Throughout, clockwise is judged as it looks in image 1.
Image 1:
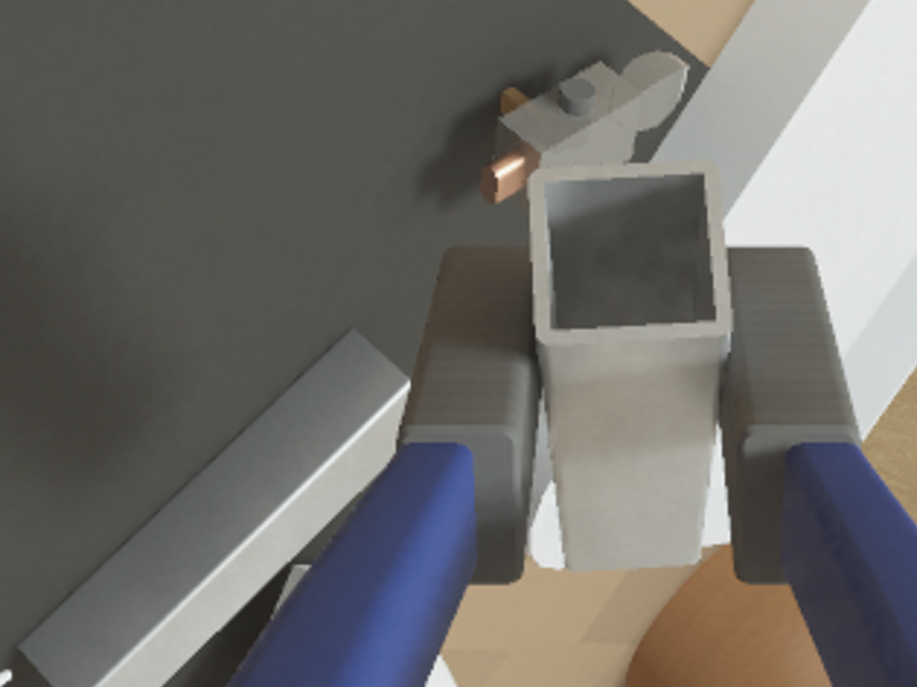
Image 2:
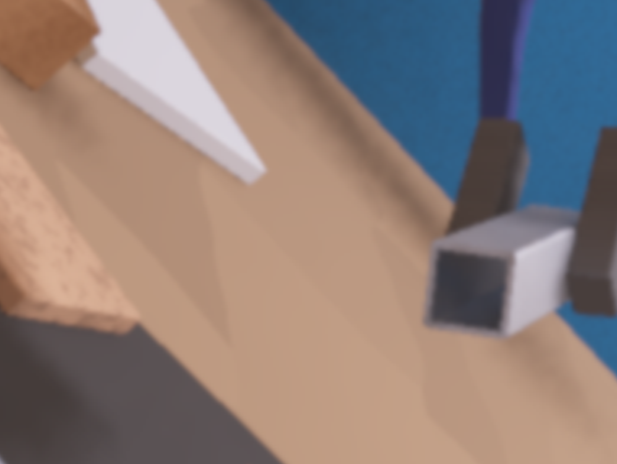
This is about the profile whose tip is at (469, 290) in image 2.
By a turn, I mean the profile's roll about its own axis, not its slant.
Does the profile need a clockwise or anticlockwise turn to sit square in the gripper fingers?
Clockwise
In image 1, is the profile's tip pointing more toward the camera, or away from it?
Away
